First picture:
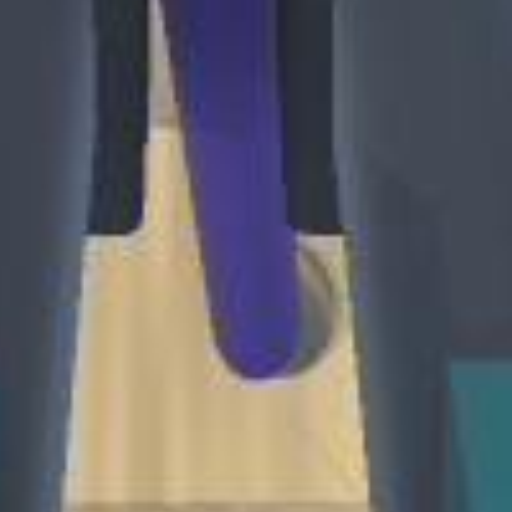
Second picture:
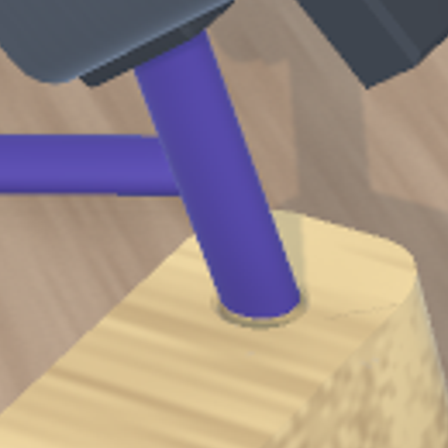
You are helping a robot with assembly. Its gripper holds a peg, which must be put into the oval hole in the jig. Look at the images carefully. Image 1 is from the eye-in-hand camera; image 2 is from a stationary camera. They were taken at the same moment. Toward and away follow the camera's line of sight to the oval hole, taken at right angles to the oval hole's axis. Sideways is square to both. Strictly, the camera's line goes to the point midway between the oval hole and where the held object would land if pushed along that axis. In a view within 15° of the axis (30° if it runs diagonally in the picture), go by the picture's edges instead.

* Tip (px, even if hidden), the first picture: x=256, y=319
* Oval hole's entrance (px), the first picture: x=284, y=302
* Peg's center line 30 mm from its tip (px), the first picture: x=225, y=55
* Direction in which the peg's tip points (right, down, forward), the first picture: [0.06, 0.55, 0.83]
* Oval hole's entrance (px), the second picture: x=260, y=301
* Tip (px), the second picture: x=261, y=299
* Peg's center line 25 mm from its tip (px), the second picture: x=178, y=74
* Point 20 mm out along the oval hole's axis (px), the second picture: x=205, y=115
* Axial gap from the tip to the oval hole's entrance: 2.0 mm
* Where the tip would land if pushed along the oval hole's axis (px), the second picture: x=266, y=318
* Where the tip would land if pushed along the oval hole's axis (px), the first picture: x=256, y=333

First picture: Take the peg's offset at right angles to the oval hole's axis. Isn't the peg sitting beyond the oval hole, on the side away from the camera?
No

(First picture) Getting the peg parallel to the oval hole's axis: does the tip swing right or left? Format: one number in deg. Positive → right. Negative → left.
-3

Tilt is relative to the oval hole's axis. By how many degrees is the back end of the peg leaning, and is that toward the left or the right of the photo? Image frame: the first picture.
3°, toward the left.

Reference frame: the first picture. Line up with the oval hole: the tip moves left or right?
Right

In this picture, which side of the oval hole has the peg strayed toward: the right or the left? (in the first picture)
It has strayed toward the left.

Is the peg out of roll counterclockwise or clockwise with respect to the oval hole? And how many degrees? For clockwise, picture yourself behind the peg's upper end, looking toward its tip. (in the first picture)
0 deg

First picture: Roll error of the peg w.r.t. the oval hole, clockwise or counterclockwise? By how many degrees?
0 deg
